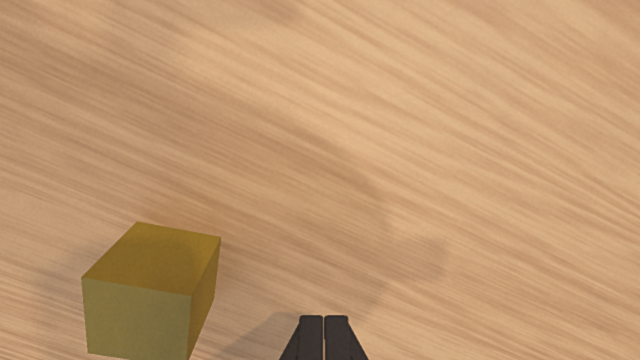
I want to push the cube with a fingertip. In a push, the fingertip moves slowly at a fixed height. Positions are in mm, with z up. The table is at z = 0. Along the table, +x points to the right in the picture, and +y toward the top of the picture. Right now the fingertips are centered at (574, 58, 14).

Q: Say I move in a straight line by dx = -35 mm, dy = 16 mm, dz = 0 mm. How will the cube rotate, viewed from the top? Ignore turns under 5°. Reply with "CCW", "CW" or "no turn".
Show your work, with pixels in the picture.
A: The push goes from (323, 324) to (179, 273).
In the picture, it goes mostly left.
The center of mass is at (159, 290). Projected to the push's height, it's at (154, 298).
The push's line passes above the center of mass.
Pushing left, above the center of mass, turns it counterclockwise.
Answer: CCW
